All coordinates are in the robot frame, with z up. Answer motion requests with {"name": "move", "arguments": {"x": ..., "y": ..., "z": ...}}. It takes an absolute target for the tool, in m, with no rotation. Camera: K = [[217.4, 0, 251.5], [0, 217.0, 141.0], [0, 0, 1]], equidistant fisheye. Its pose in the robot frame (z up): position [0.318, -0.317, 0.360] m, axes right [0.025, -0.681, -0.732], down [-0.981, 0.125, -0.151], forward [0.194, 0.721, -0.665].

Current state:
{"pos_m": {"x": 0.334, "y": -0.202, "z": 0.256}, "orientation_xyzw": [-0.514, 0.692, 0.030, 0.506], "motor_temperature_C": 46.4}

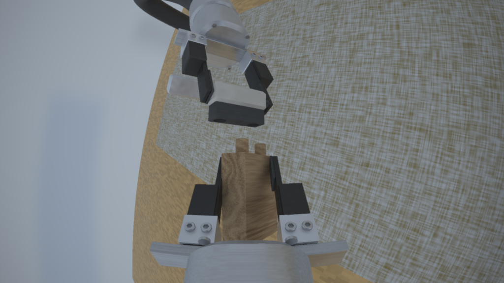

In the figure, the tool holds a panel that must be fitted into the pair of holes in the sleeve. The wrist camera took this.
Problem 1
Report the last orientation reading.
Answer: [-0.514, 0.692, 0.030, 0.506]
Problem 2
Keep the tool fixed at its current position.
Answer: {"name": "move", "arguments": {"x": 0.334, "y": -0.202, "z": 0.256}}
